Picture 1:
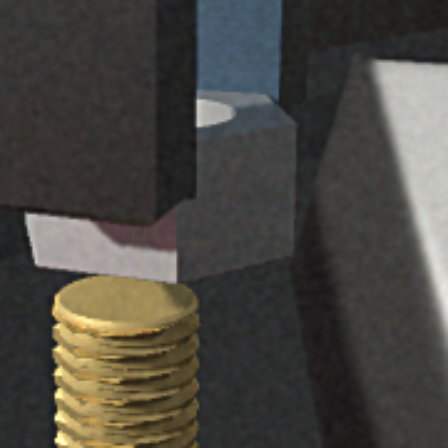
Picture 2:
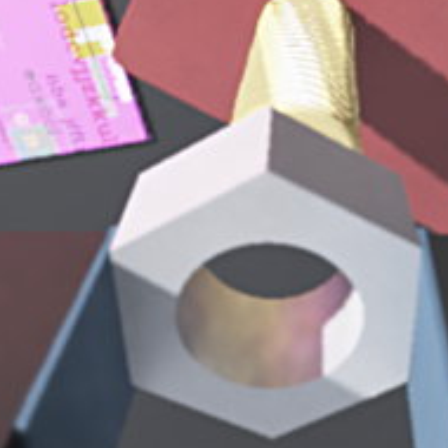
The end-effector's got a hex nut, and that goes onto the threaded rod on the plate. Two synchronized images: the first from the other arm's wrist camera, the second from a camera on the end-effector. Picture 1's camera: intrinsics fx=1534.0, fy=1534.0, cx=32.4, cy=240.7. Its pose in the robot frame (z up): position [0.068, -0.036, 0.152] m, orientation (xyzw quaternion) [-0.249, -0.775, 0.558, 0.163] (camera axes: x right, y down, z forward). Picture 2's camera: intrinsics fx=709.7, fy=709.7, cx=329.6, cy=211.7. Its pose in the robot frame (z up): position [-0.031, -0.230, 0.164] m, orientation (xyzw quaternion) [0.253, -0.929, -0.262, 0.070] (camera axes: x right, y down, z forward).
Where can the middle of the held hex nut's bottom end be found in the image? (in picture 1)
(154, 241)
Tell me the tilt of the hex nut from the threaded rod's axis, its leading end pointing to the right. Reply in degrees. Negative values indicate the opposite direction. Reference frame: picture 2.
-2
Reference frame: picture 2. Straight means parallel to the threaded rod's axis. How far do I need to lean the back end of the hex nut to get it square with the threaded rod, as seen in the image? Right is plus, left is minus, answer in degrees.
-2°
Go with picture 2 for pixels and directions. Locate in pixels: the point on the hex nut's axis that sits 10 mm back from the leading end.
(271, 282)
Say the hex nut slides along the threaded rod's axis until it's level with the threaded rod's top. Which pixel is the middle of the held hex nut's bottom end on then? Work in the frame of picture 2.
(278, 201)
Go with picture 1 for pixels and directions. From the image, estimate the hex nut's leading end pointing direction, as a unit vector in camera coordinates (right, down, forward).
[0.02, 0.96, 0.28]
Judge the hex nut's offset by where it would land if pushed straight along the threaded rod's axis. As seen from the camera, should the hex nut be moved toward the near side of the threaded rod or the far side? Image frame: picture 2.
near
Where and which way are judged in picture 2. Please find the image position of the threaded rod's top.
(292, 170)
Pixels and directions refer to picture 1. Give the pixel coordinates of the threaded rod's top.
(125, 296)
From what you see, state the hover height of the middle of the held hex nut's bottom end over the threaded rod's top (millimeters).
9.1
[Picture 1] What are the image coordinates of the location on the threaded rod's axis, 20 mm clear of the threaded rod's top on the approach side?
(124, 152)
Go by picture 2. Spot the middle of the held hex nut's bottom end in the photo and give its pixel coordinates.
(273, 236)
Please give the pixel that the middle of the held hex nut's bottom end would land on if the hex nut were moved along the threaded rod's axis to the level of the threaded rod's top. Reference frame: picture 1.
(154, 306)
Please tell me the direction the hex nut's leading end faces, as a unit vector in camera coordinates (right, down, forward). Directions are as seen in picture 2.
[-0.04, -0.51, 0.86]
